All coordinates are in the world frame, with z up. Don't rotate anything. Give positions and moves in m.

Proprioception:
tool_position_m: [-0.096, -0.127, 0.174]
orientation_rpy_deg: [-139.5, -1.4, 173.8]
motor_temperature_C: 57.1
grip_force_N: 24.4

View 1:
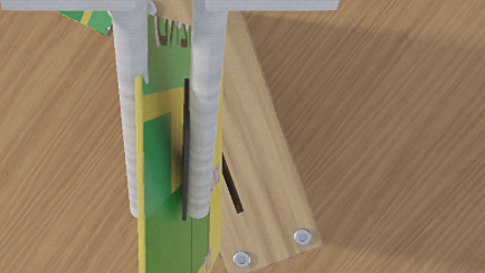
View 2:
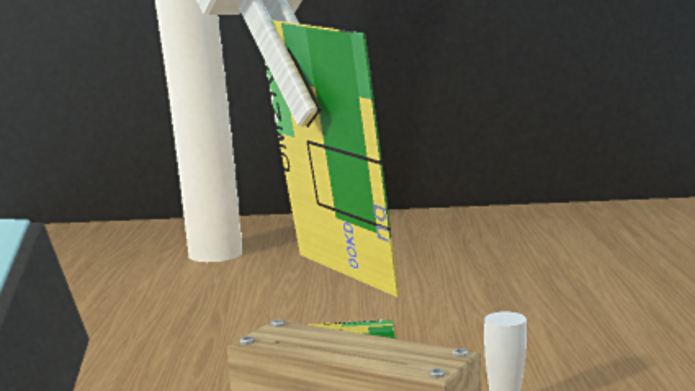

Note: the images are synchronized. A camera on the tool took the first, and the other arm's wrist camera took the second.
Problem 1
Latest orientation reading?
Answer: [-139.5, -1.4, 173.8]
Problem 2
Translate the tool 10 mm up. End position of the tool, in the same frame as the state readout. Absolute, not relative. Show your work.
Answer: Now at [-0.096, -0.127, 0.174]
Move by [0.000, 0.000, 0.010]
x: -0.096 + 0.000 = -0.096
y: -0.127 + 0.000 = -0.127
z: 0.174 + 0.010 = 0.184
=> [-0.096, -0.127, 0.184]
